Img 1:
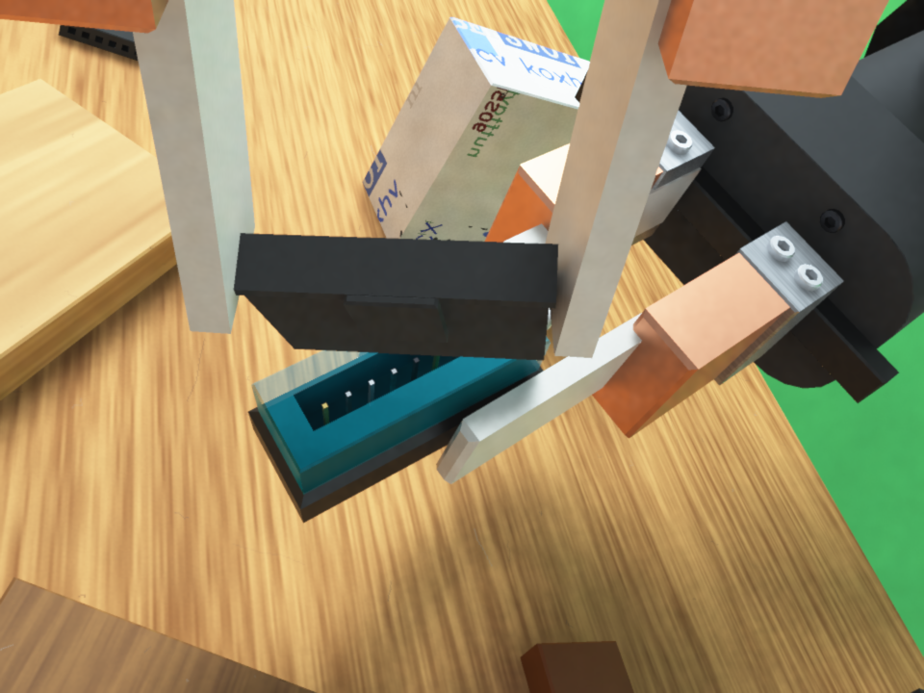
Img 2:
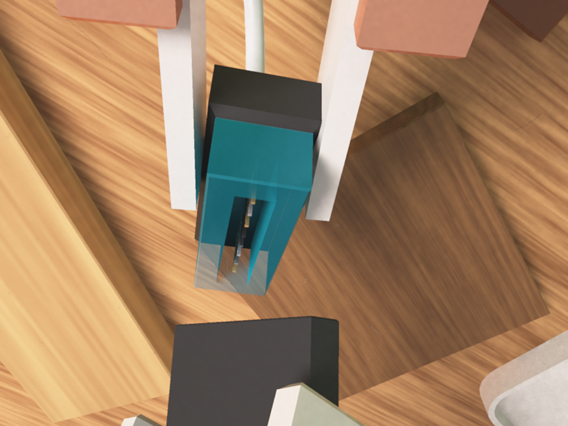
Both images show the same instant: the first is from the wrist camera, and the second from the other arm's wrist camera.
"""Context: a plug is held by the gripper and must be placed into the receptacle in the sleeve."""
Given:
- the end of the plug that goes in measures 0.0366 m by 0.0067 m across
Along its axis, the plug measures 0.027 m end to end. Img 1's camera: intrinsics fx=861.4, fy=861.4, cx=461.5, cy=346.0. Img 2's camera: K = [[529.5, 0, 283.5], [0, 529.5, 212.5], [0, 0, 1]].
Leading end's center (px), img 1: [419, 333]
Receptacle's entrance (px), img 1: [405, 361]
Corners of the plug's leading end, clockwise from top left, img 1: [299, 306], [545, 316], [543, 361], [294, 349]
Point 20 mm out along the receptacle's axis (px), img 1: [412, 302]
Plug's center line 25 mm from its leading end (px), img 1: [395, 272]
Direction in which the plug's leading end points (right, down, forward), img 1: [0.07, 0.27, 0.96]
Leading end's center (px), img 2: [248, 322]
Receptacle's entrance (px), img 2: [241, 248]
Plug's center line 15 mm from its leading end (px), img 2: [243, 410]
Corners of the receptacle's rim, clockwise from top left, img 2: [234, 196], [276, 202], [247, 286], [216, 282]
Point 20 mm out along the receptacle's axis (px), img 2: [231, 349]
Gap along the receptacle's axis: 14.7 mm
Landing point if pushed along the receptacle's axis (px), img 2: [254, 249]
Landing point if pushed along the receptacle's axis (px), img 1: [413, 374]
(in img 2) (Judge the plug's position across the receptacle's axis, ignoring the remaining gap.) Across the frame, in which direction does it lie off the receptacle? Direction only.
right
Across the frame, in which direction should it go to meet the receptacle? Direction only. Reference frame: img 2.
left
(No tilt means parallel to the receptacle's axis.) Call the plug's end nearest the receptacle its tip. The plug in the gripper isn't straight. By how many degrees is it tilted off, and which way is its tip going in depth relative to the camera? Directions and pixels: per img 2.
14°, tip toward the camera
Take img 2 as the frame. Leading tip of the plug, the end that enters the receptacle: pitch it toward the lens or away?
Away
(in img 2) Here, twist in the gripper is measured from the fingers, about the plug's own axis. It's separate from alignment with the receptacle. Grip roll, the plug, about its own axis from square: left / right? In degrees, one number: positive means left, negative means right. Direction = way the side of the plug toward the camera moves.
-1
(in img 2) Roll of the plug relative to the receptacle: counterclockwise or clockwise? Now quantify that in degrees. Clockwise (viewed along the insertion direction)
Clockwise, 35°
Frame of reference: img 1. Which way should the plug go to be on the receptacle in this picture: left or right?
left
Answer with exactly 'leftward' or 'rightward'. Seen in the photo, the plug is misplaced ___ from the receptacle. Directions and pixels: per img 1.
rightward
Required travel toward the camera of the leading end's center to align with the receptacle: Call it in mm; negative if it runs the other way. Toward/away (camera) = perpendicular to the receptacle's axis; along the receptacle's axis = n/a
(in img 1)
-2.0
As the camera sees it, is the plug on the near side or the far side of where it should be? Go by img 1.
the near side
